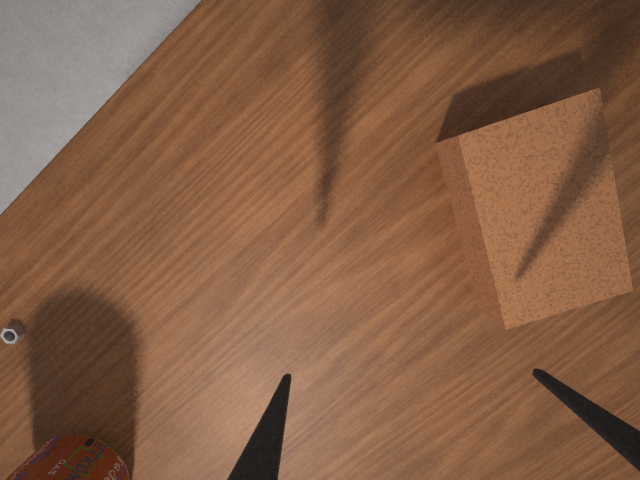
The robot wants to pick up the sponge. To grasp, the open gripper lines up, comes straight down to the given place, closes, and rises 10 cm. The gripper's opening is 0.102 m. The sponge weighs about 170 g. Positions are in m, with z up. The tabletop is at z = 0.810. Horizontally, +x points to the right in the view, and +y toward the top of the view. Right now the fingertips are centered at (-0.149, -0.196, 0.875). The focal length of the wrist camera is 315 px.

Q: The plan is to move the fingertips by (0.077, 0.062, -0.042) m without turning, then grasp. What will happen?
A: It's held firmly, and lifts cleanly.

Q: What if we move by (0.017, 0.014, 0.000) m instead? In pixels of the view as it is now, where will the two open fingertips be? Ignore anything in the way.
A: (332, 346) and (577, 341)

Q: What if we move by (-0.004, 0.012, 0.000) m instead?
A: (280, 350) and (526, 345)

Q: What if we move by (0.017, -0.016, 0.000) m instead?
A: (331, 410) and (567, 405)

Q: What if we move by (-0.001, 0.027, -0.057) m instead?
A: (297, 275) and (472, 272)

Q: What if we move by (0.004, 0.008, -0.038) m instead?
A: (304, 320) and (495, 317)

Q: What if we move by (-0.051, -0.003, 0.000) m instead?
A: (171, 383) and (413, 378)

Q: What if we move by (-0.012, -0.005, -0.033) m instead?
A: (273, 348) and (466, 344)
